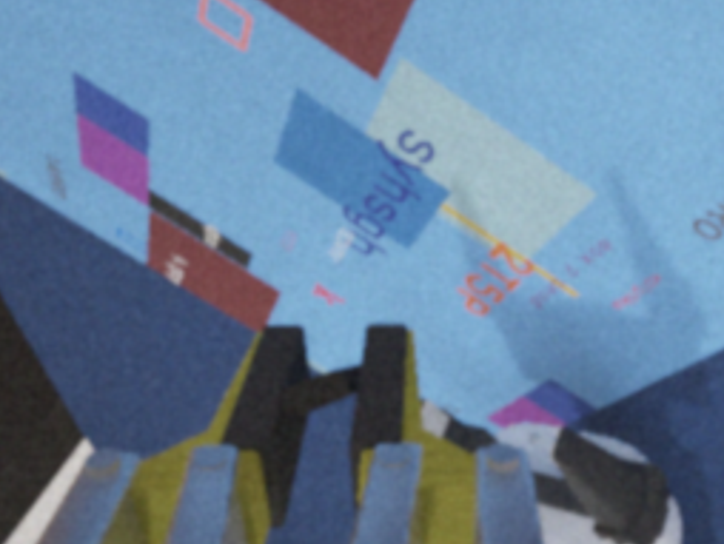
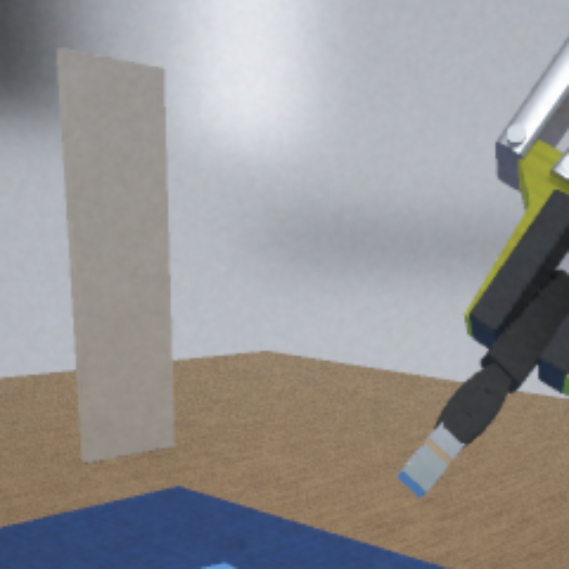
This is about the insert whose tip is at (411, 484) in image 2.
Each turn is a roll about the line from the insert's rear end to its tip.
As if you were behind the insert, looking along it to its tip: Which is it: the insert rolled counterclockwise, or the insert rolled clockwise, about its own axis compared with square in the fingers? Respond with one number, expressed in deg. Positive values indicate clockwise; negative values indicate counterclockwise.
-20
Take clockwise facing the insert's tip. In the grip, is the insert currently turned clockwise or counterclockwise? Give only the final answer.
clockwise
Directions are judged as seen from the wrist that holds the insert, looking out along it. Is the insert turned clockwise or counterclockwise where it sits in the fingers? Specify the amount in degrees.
counterclockwise, 20°
